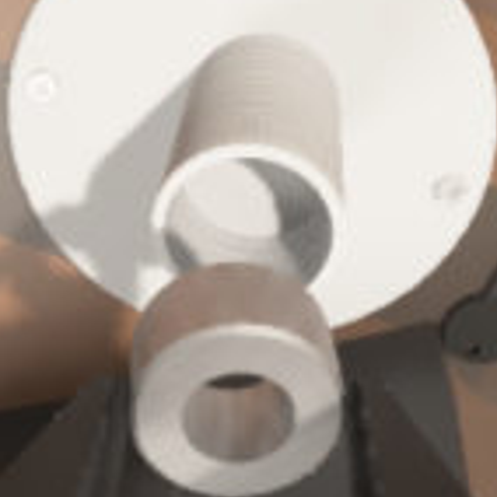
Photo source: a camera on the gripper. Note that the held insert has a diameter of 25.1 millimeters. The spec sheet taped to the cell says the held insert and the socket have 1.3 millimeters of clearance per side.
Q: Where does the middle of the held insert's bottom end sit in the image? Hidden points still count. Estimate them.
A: x=231, y=348

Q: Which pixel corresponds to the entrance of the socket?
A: x=248, y=234

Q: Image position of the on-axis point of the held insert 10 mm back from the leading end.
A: x=236, y=394

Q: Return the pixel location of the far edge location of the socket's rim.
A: x=239, y=305

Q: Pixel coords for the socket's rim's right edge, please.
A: x=333, y=244

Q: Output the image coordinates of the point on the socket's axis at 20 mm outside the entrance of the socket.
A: x=239, y=302

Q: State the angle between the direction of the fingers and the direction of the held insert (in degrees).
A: 5

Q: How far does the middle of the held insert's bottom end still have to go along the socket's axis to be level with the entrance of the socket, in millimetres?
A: 39.9 mm

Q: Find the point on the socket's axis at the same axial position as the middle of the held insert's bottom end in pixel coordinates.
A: x=229, y=385

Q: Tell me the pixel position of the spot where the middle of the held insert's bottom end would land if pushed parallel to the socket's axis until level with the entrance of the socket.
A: x=250, y=201

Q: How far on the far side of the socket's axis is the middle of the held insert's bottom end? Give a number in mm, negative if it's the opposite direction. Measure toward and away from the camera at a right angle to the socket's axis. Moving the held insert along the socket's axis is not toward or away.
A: -6.1

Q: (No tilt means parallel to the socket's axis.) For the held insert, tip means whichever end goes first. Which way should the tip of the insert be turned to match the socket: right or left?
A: Right
